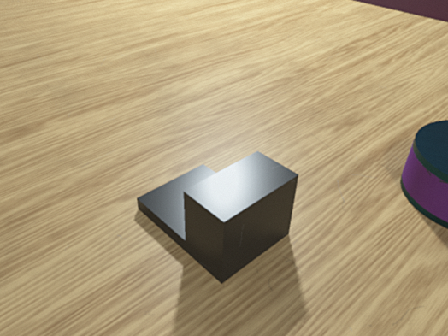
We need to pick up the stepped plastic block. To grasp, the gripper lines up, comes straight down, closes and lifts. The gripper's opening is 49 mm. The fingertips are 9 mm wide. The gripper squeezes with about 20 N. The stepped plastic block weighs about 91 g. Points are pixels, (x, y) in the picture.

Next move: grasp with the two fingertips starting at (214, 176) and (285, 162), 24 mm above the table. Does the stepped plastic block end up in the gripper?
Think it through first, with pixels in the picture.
Way in: clear.
Between the pads: nothing. They close 6 mm to the side of it.
Answer: No
